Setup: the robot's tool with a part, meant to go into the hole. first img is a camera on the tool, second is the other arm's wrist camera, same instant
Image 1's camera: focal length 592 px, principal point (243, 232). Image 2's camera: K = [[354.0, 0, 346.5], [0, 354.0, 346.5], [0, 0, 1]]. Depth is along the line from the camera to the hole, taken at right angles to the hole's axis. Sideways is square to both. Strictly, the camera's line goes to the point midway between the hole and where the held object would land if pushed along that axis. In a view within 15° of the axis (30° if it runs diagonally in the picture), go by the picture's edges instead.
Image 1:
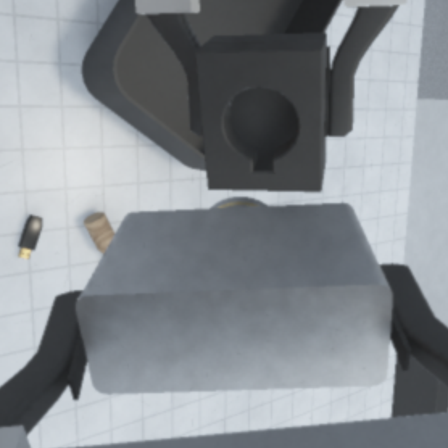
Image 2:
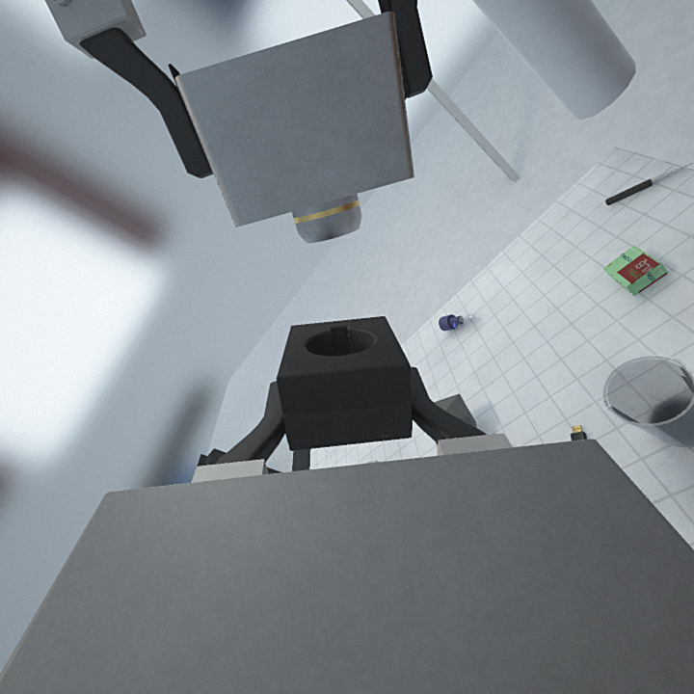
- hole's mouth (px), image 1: (260, 125)
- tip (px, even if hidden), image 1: (241, 229)
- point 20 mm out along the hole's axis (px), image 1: (248, 150)
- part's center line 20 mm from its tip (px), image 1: (239, 269)
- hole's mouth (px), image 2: (340, 340)
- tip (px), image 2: (332, 235)
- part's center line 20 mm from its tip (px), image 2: (314, 167)
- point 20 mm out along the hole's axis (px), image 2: (333, 276)
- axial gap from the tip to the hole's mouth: 30 mm
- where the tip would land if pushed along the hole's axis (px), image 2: (341, 322)
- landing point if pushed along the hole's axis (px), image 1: (259, 181)
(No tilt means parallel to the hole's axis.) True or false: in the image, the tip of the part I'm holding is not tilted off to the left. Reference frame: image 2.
True
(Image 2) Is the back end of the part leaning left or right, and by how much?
Left, 9°
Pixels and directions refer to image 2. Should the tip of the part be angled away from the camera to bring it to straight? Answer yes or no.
no
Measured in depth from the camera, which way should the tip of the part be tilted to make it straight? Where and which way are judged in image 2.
Toward the camera
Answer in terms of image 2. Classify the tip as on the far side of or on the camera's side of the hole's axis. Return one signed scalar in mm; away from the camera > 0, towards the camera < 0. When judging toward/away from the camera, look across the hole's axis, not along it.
+17
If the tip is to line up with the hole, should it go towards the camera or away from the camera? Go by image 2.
towards
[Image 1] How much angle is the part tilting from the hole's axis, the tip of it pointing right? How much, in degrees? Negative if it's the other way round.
-8
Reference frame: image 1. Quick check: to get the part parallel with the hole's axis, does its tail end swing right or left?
left
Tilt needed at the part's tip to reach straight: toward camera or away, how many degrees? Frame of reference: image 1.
Toward, 6°
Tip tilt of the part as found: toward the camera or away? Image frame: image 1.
As found, the tip is tilted 6° away from the camera.
